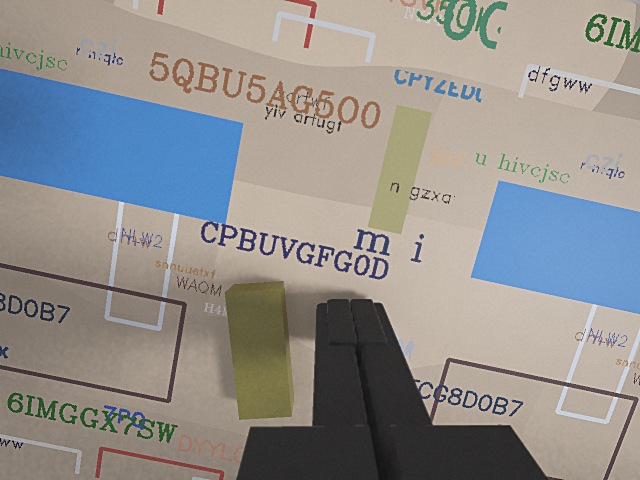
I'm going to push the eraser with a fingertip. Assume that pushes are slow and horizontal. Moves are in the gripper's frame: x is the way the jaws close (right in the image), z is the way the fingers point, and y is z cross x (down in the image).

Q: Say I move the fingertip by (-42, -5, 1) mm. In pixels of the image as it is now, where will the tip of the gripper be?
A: (240, 311)

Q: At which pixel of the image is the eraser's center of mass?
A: (262, 349)

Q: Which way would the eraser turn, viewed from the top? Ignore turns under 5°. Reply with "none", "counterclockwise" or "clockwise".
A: counterclockwise
